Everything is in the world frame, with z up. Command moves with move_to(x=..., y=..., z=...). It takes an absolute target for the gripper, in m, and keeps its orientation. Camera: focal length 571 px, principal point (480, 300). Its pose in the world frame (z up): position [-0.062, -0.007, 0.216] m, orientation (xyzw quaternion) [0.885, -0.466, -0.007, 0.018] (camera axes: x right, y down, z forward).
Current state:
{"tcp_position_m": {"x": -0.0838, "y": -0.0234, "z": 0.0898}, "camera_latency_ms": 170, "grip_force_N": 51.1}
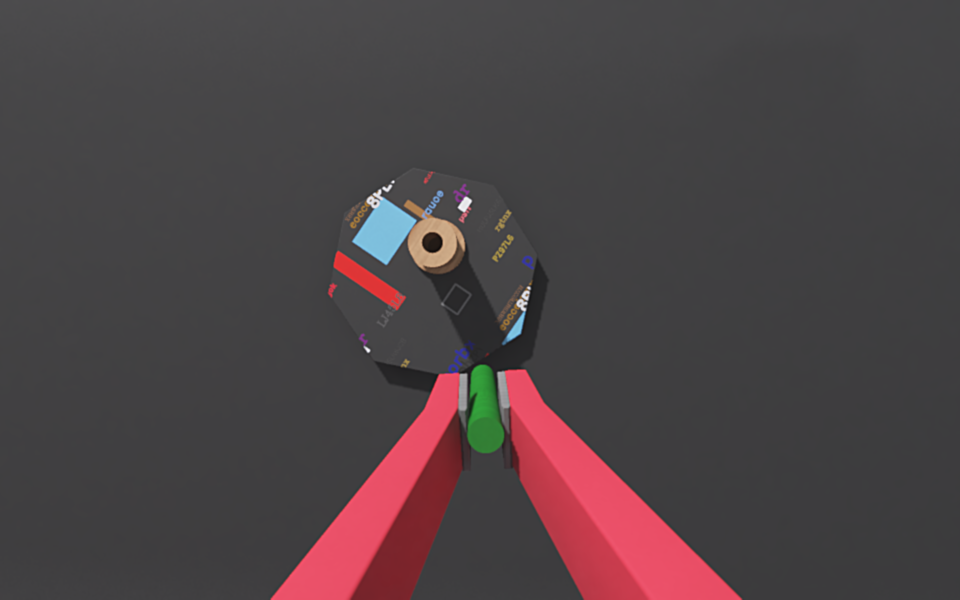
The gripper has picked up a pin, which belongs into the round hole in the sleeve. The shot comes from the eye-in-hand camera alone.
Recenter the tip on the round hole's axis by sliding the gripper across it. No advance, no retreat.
move_to(x=-0.0598, y=0.0123, z=0.0898)

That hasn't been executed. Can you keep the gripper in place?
move_to(x=-0.0838, y=-0.0234, z=0.0898)

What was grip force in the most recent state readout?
51.1 N
